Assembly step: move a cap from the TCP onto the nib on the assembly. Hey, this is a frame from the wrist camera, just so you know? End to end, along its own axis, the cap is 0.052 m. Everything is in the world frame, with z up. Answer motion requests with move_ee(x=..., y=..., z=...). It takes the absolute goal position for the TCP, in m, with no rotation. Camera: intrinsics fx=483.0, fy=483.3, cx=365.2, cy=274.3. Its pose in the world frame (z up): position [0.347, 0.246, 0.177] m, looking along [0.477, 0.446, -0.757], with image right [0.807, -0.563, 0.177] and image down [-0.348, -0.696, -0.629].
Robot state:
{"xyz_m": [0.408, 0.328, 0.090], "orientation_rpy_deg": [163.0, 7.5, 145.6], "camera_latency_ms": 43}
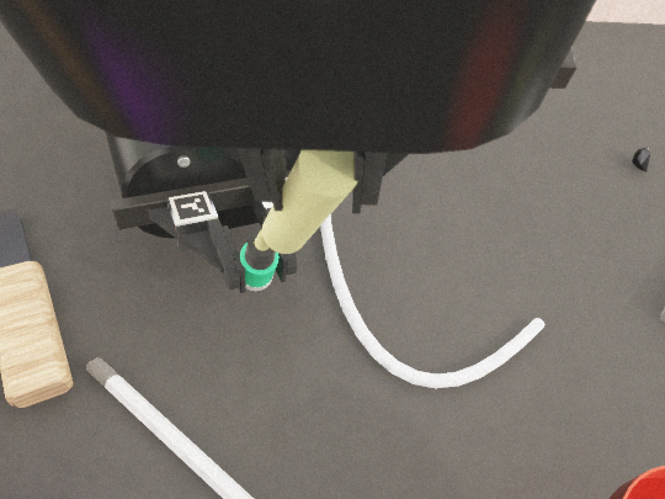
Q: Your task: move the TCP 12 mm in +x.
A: move_ee(x=0.420, y=0.328, z=0.090)
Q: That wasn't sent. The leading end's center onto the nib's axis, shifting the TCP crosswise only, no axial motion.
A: move_ee(x=0.403, y=0.331, z=0.091)
